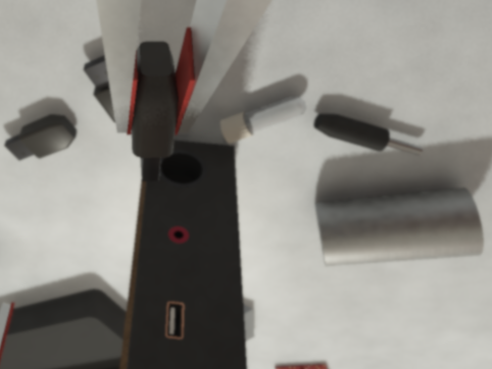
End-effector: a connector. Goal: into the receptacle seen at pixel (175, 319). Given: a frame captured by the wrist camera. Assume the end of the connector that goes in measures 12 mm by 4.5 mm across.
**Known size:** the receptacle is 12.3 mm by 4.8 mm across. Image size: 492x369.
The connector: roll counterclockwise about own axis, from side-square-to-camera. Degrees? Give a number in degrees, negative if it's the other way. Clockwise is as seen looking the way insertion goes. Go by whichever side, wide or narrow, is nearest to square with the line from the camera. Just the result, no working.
6
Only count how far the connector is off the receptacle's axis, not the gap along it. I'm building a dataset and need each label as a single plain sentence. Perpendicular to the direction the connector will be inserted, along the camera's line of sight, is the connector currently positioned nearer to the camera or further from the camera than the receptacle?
It is positioned further from the camera.
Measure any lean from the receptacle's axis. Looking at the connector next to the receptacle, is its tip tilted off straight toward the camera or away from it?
Its tip is tilted off away from the camera.
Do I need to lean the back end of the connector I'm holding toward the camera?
No.
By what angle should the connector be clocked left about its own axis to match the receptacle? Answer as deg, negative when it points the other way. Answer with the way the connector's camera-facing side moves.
8
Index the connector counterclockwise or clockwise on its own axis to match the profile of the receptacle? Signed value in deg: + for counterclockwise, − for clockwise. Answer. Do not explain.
-8
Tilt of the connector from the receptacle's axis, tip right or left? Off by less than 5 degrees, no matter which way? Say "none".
none
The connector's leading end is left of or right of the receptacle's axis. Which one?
Left
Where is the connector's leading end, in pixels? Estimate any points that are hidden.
(148, 163)
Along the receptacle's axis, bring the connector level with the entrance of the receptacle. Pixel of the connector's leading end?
(138, 304)
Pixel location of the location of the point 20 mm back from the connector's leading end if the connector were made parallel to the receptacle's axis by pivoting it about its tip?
(153, 105)
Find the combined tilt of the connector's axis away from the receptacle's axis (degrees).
4 degrees
